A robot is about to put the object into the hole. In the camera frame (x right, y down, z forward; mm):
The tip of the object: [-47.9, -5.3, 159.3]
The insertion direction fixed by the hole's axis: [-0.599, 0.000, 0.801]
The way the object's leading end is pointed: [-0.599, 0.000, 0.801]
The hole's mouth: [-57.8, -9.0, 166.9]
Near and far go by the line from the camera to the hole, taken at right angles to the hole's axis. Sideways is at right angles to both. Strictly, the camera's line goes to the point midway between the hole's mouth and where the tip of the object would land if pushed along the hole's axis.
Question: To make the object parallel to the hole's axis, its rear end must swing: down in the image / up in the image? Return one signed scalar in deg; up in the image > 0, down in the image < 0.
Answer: 0

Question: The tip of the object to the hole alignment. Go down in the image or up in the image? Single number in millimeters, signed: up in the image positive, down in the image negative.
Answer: 4.1

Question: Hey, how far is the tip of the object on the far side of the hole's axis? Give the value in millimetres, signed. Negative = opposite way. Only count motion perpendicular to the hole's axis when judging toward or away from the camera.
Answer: 2.9
